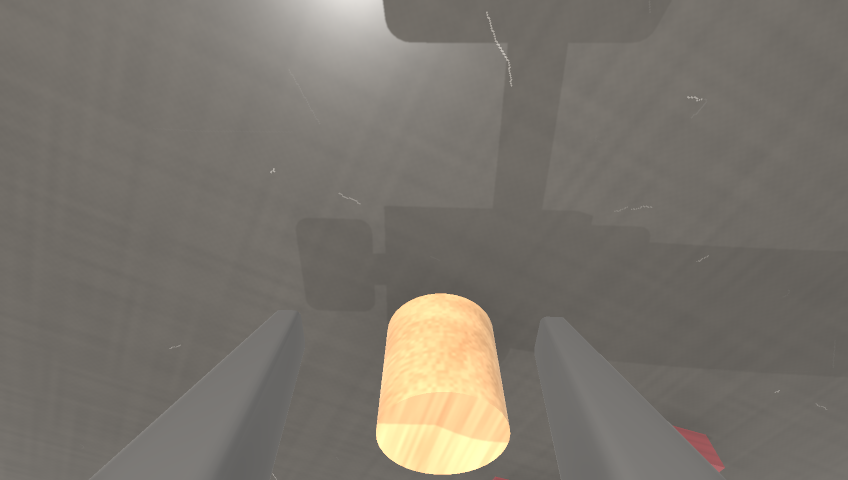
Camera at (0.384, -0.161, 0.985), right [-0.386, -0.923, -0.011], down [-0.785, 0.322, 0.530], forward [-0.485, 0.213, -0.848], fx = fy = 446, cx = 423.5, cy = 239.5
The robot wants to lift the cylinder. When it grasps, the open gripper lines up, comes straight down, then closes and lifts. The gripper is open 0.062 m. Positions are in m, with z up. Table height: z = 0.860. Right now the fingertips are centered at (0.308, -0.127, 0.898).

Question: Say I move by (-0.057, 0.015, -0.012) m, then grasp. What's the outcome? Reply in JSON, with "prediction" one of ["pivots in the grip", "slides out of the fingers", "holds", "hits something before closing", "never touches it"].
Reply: {"prediction": "slides out of the fingers"}

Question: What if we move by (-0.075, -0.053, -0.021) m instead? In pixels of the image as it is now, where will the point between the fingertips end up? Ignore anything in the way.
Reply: (638, 391)

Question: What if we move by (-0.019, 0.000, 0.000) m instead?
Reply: (446, 377)
